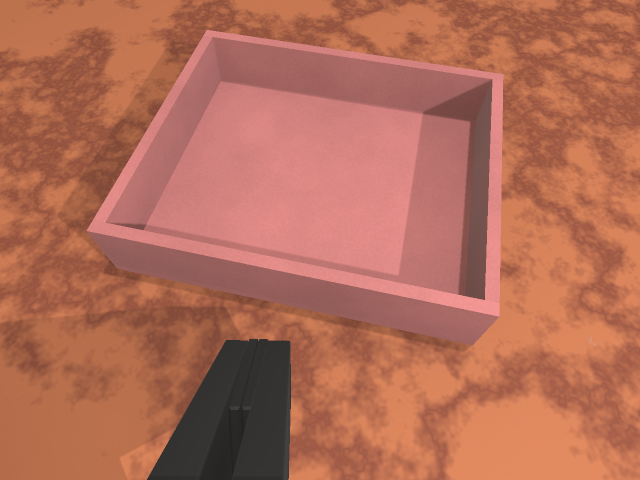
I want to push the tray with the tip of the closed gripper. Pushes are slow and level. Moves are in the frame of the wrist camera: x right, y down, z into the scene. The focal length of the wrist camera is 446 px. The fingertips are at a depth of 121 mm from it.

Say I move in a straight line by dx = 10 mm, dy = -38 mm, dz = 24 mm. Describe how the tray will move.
It slides along with almost no turn.
